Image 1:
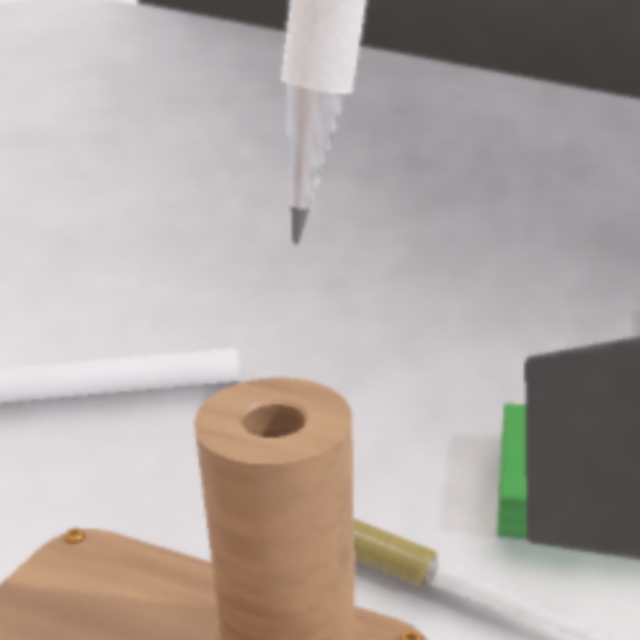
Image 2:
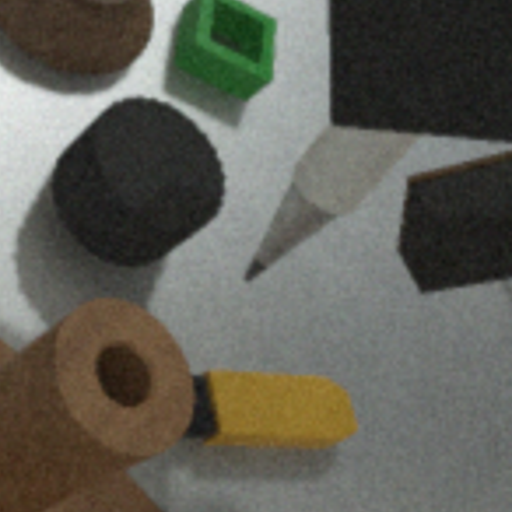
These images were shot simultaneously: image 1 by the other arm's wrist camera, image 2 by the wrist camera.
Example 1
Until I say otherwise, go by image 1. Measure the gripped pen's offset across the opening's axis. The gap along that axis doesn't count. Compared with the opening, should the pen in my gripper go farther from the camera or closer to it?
It should go farther from the camera.
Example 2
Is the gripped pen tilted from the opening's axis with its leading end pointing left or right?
Left
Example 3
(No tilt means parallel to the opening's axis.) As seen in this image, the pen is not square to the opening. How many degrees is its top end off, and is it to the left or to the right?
10 degrees, to the right
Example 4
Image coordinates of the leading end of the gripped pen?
(295, 243)
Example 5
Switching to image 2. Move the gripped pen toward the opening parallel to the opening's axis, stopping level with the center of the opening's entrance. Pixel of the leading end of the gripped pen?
(136, 350)
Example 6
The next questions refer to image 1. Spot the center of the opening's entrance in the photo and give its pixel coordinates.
(273, 417)
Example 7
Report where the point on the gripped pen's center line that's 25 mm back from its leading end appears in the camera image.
(324, 25)
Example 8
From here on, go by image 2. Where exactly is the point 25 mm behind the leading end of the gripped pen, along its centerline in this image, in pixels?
(356, 150)
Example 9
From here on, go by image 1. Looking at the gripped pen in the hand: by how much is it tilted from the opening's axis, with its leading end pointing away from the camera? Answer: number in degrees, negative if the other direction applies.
-7
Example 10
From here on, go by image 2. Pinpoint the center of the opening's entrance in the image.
(125, 374)
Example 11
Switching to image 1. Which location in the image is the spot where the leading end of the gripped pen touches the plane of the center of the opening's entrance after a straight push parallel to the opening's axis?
(303, 421)
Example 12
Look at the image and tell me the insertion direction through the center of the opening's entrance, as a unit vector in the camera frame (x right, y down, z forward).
[-0.02, 0.82, 0.58]
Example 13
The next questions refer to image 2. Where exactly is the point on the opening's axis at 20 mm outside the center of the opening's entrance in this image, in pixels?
(207, 323)
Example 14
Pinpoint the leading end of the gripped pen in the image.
(246, 279)
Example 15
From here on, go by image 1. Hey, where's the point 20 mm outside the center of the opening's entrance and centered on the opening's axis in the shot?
(265, 287)
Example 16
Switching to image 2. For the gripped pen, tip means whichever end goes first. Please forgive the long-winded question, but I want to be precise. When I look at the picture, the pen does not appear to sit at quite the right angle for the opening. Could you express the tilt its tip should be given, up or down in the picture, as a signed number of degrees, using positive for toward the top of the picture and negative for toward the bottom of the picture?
+12°
